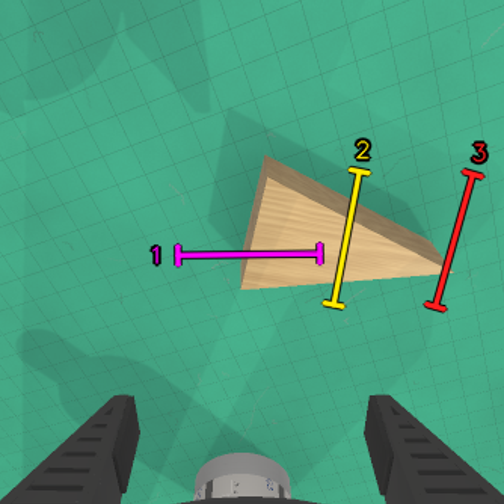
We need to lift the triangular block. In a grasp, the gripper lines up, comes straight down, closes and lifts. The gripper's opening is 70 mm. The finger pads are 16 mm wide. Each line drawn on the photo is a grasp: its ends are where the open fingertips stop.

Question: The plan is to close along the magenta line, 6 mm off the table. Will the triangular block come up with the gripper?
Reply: No.
